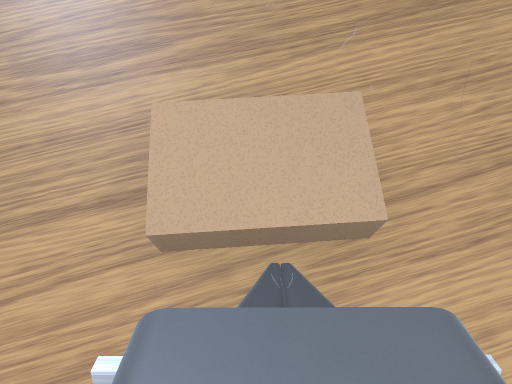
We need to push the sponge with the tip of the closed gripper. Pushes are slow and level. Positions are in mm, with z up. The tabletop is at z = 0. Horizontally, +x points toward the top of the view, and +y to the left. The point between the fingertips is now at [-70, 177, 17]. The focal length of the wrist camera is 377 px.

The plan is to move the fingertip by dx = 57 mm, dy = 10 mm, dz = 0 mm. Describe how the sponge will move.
It slides along with almost no turn.

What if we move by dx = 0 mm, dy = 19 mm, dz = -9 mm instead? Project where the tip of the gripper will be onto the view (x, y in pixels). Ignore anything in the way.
[235, 271]

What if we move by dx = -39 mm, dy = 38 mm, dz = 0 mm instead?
[179, 375]

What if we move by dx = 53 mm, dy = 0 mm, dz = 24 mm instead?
[280, 124]

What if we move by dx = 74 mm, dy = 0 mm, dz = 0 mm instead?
[276, 113]

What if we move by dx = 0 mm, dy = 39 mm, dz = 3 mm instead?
[183, 266]
